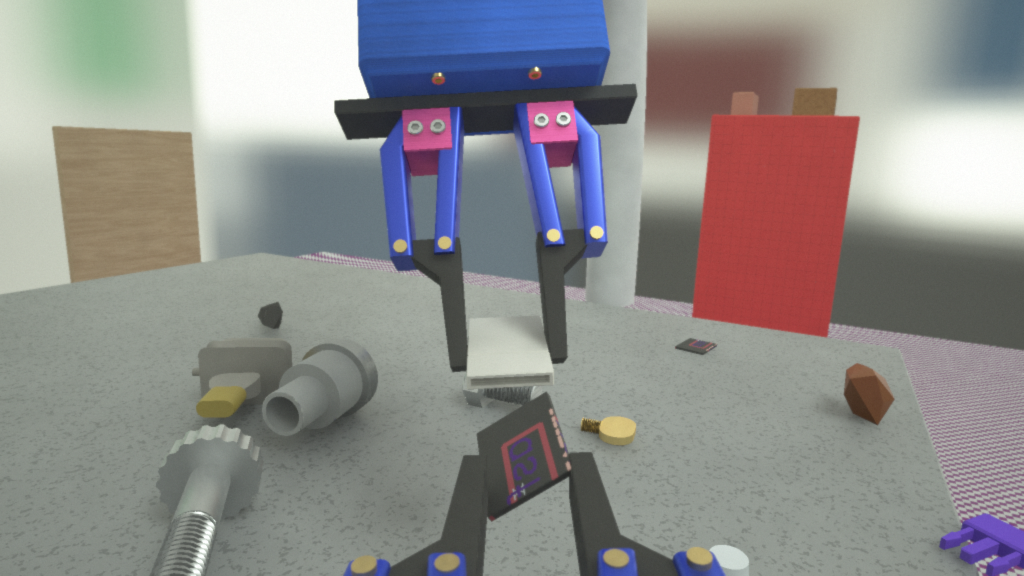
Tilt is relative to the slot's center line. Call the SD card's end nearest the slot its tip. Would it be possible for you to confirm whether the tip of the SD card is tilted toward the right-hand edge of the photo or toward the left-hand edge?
It is tilted toward the left-hand edge.
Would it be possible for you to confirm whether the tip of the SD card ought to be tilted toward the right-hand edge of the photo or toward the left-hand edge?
It ought to be tilted toward the right-hand edge.
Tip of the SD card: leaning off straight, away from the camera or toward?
Toward
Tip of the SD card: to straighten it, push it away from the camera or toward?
Away
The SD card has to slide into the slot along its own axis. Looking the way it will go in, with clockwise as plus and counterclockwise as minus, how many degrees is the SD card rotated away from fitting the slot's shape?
-31°
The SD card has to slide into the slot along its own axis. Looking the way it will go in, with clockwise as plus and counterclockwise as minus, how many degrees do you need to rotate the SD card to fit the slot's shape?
+31°
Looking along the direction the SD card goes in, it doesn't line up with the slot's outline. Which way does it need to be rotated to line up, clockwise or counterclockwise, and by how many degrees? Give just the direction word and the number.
clockwise 31
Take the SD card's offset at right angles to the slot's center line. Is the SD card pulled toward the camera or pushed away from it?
pushed
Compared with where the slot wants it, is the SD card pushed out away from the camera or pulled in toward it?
Pushed out
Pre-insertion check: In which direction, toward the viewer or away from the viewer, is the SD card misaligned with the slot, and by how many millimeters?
Away from the viewer, 3 mm
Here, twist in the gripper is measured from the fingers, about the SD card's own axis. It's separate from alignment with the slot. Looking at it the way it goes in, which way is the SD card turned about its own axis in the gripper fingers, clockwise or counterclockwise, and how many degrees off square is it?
30° counterclockwise
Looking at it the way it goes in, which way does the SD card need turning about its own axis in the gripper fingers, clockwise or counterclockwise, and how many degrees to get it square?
30° clockwise
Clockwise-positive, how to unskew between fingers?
+30°
